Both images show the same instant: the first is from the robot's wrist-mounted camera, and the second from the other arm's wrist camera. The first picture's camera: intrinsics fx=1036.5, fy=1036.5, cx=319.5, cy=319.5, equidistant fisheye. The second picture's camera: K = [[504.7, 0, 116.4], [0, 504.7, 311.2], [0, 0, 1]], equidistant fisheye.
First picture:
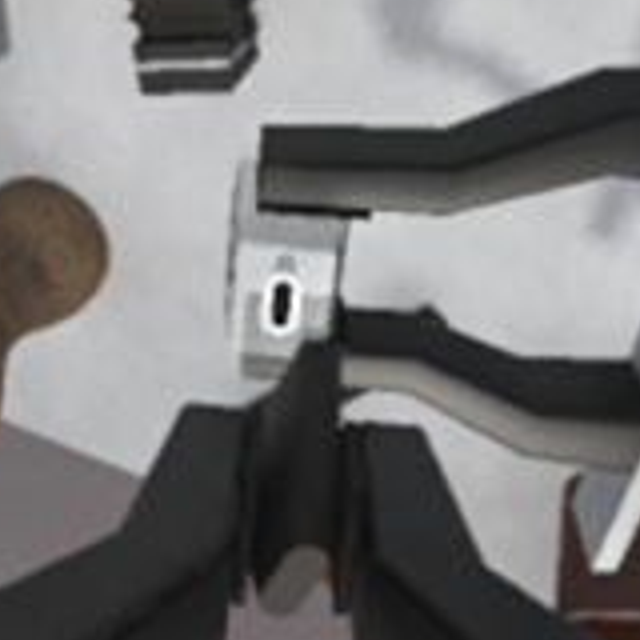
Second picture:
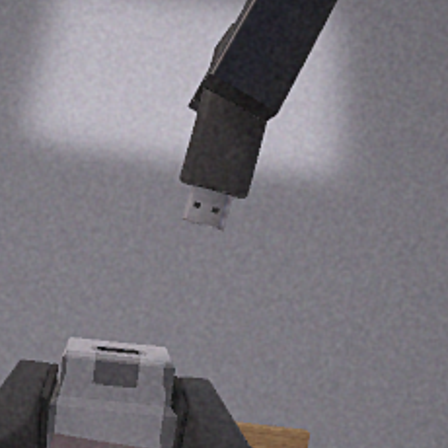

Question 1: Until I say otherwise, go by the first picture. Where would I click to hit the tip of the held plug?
(304, 352)

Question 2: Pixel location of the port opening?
(281, 304)

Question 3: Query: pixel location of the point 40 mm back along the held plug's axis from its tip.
(293, 573)

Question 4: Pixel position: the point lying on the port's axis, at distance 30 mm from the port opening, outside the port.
(267, 443)

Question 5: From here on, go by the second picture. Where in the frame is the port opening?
(118, 350)

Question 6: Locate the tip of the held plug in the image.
(202, 225)

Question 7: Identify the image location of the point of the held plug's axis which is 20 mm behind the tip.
(229, 125)

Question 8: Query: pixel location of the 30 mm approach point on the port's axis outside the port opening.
(136, 198)

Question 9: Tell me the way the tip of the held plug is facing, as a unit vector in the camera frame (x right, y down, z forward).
[-0.27, 0.95, 0.16]

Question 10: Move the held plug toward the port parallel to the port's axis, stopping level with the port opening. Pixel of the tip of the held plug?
(184, 361)

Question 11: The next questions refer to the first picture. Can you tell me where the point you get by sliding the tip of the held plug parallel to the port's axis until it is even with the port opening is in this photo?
(311, 236)

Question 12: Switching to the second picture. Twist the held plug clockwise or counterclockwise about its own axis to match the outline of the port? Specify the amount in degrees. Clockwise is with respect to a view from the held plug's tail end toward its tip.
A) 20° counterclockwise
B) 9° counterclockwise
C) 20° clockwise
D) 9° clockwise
A

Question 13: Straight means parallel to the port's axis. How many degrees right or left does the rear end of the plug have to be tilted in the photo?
9° left.

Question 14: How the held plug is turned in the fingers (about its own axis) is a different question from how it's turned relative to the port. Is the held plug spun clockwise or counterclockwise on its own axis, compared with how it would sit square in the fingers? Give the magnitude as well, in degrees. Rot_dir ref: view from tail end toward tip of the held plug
Clockwise, 20°

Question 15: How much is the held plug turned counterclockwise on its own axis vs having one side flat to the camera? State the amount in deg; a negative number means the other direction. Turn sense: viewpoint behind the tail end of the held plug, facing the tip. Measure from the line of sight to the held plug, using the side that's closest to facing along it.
-11

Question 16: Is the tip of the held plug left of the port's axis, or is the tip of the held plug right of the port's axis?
Right

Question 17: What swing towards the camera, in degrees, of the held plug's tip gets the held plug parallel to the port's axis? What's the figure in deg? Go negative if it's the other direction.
-1
